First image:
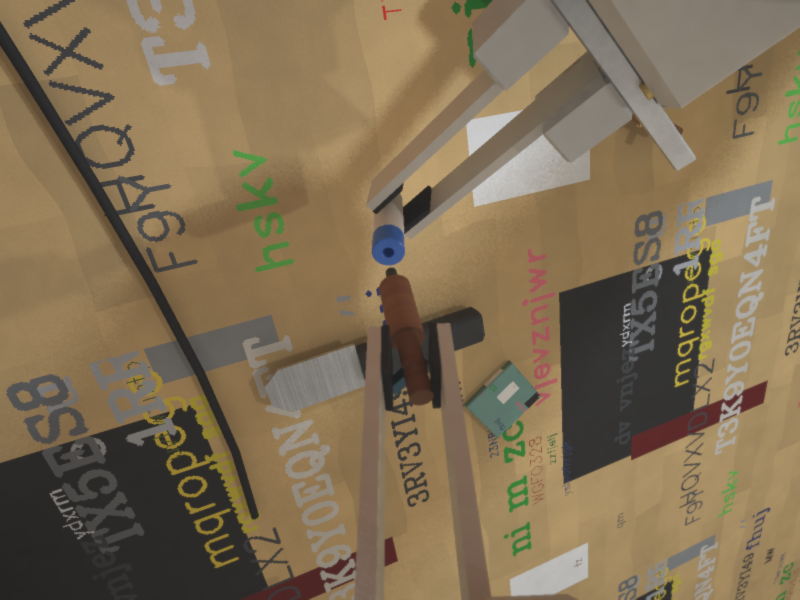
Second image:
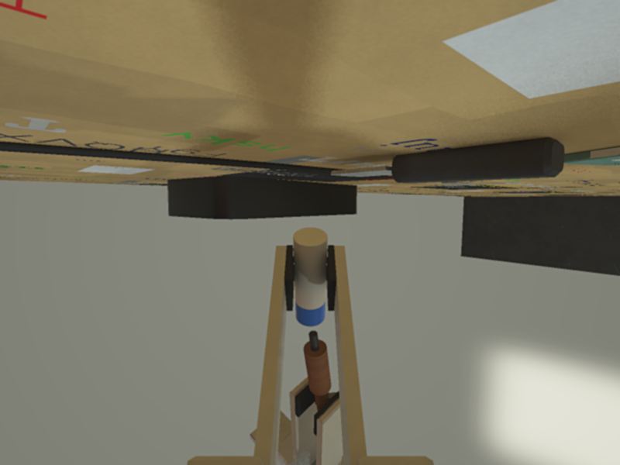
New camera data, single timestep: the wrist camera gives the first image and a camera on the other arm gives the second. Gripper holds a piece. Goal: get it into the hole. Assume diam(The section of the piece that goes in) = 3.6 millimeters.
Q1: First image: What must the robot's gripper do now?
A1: Swing the piece's tail end 8.2 degrees left, pivoting on its tip. Shift the piece 0.8 mm left and 0.7 mm closer to the camera. Then slide it straight in.
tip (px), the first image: [390, 271]
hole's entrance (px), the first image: [388, 252]
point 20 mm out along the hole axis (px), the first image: [388, 291]
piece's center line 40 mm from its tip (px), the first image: [414, 367]
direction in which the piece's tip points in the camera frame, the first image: [-0.16, -0.65, 0.74]
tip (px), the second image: [313, 333]
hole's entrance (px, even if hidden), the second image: [310, 316]
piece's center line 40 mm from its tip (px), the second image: [322, 400]
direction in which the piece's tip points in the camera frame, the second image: [-0.11, -0.88, -0.46]
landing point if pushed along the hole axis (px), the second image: [313, 316]
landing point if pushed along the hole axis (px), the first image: [390, 254]

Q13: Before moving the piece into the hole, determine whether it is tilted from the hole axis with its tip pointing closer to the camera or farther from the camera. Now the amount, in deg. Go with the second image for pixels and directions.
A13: farther, 5.3 degrees

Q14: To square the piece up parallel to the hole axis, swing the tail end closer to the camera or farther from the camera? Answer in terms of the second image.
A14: farther
